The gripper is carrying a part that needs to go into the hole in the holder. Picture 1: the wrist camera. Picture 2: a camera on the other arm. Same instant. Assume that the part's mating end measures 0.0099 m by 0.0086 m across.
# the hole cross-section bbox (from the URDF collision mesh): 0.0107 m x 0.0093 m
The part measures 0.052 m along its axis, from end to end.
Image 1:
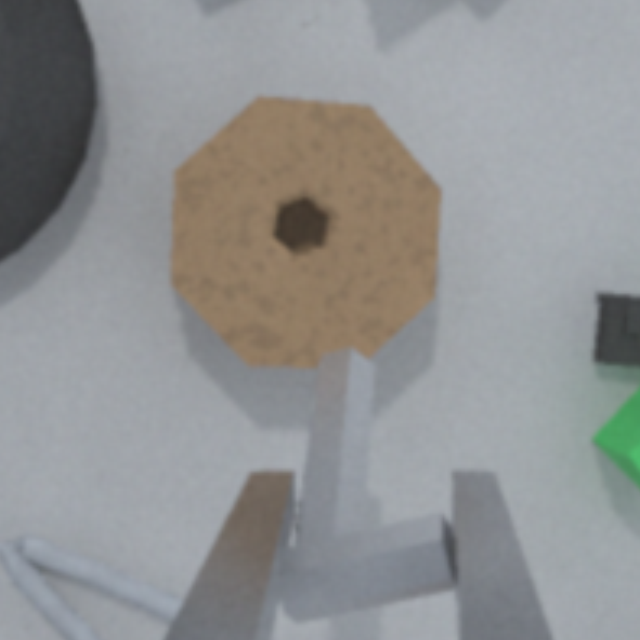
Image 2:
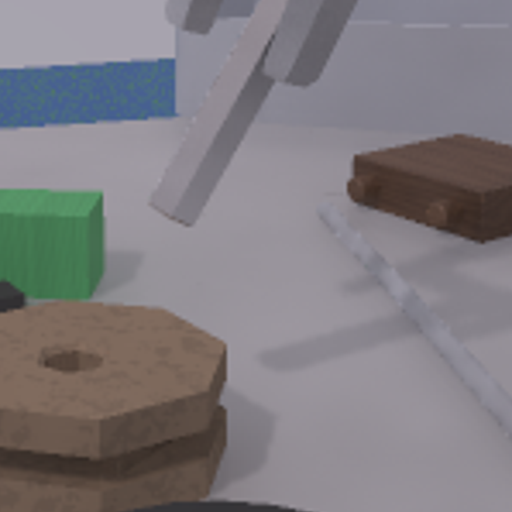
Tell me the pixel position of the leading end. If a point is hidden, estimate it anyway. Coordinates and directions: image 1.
(345, 370)
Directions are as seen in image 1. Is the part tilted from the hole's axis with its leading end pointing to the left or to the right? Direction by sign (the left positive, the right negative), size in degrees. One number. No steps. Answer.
-11
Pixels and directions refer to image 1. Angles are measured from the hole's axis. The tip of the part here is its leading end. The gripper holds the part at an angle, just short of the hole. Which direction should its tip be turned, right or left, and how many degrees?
Left, 11 degrees
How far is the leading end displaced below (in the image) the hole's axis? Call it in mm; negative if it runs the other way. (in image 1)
+23.2
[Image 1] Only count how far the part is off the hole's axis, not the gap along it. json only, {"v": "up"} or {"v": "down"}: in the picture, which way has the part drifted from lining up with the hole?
{"v": "down"}
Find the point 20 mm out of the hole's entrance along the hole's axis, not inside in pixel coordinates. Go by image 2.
(69, 242)
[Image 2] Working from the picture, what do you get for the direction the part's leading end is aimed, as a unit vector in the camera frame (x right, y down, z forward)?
[-0.46, 0.87, 0.17]
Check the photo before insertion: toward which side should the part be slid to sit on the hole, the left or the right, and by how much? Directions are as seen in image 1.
The left, 4.4 mm
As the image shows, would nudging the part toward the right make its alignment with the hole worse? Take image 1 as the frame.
Yes
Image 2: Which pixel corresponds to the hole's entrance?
(73, 357)
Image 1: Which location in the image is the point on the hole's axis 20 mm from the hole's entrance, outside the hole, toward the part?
(317, 224)
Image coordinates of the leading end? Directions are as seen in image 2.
(169, 214)
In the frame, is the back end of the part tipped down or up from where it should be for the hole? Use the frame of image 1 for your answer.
down
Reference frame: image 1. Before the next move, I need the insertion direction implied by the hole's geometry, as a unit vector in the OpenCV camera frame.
[-0.21, -0.11, 0.97]
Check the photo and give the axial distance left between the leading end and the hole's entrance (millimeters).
19.1 mm
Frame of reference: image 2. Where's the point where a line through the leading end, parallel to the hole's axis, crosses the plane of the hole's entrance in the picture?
(170, 318)
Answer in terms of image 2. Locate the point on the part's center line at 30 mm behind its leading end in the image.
(256, 60)
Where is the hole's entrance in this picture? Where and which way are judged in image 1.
(302, 226)
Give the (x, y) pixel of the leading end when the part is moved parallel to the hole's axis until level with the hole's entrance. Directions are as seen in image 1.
(329, 359)
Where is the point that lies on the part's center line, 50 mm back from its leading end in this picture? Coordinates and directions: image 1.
(323, 594)
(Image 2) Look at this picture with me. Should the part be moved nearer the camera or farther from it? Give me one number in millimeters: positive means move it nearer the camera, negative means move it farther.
+16.8 mm
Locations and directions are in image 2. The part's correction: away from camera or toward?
Toward the camera.
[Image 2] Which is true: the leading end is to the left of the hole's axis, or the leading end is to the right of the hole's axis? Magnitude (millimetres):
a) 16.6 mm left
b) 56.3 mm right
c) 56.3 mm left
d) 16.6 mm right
d
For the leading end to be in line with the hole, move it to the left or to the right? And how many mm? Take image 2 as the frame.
left, 16.6 mm
